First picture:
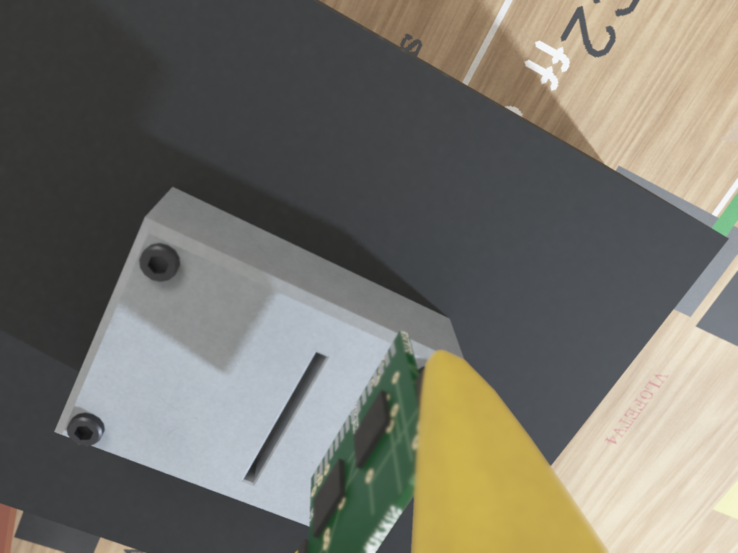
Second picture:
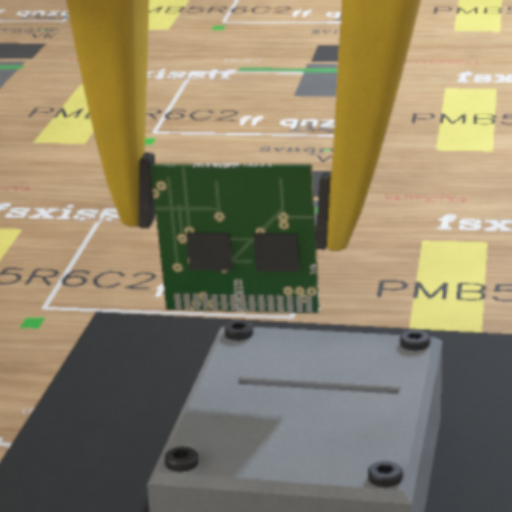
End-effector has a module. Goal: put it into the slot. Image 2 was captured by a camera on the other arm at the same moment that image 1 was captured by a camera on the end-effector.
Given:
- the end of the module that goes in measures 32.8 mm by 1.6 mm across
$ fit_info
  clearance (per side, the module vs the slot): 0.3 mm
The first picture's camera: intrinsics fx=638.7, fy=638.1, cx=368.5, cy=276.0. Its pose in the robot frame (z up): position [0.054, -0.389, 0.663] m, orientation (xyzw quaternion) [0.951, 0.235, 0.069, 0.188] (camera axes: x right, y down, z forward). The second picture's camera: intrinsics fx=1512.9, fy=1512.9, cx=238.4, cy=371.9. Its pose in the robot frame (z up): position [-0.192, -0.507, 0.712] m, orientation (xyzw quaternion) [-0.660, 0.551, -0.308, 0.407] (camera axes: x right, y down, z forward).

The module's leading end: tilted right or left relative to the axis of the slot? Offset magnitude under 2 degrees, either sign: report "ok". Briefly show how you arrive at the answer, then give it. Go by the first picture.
Leading end at (357, 408)
30 mm back along its center line: (367, 538)
If it were straight, that would be at (364, 543)
The difference has a component of 3.4 px right
At about 7.76 px/mm, that's 3.4 / 7.76 = 0.4 mm
Its tail end leans asin(0.4 / 30) = 1° that way, so its leading end points left
=> ok
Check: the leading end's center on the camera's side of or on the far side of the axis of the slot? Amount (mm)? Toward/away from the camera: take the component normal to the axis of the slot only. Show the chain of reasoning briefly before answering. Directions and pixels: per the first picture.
The first picture: leading end at (357, 408), slot at (283, 421)
The second picture: leading end at (242, 310), slot at (317, 385)
Let g be the gap along the axis, d the offset away from the first picture's camera, and s the offset to the right in the first picture
s ≈ 13.5 mm
In the first picture it looks -3.6 mm out along the axis: 0.59 g + 0.81 d - 0.07 s = -3.6
In the second picture it looks 16.0 mm out along the axis: 0.87 g + 0.12 d + 0.47 s = 16.0
Solving: g = 12.8 mm, d = -12.6 mm
=> camera's side, 12.6 mm
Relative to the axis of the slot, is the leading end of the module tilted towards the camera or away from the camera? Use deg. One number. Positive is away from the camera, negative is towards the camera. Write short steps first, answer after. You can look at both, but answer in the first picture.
Leading end at (357, 408)
30 mm back along its center line: (367, 538)
If it were straight, that would be at (364, 543)
The difference has a component of 5.3 px towards the camera
At about 5.93 px/mm, that's 5.3 / 5.93 = 0.9 mm
Its tail end leans asin(0.9 / 30) = 2° that way, so its leading end points away from the camera
=> 2
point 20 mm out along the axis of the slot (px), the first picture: (273, 492)
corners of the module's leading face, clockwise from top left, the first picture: (400, 329), (408, 333), (319, 480), (311, 477)
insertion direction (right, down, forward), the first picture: [-0.04, -0.39, 0.92]
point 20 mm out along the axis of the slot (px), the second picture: (316, 298)
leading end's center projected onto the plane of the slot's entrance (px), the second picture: (244, 364)
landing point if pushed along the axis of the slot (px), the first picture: (355, 369)
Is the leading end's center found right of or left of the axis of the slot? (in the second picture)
left
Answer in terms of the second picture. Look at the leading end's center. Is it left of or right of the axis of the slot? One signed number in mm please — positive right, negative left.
-15.2
